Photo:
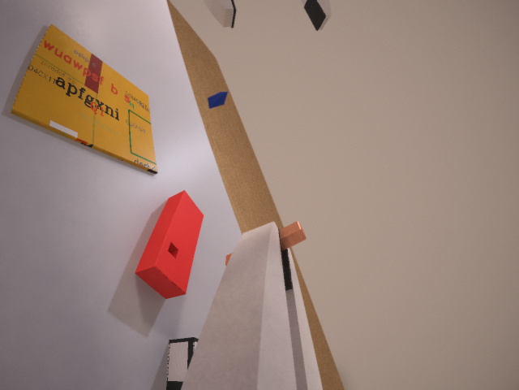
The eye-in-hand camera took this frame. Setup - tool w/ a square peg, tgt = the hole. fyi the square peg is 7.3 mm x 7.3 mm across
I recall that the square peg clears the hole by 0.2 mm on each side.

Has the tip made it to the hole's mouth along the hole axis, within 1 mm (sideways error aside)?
No
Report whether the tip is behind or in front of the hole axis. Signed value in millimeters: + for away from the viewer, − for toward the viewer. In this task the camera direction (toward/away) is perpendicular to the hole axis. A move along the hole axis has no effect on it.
-2
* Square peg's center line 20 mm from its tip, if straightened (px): (262, 253)
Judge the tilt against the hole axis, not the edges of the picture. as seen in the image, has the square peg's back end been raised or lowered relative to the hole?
it's been raised.
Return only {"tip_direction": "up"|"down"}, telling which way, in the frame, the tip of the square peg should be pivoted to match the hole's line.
{"tip_direction": "up"}
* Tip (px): (229, 264)
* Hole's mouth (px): (173, 250)
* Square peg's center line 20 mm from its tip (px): (261, 249)
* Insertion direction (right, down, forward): [-0.90, 0.38, 0.22]
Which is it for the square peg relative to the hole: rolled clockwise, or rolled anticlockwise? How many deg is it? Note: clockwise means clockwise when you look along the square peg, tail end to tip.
Can't tell exactly from this view: somewhere between 18° clockwise and 15° anticlockwise. I'd look again from closer, or from another side.
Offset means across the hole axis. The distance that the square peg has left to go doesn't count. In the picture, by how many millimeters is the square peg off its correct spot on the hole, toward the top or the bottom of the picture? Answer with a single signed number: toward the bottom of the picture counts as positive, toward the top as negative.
+18 mm
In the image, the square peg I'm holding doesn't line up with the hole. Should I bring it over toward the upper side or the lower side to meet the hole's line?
upper
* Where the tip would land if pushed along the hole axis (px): (182, 279)
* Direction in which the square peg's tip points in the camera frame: [-0.87, 0.47, 0.18]
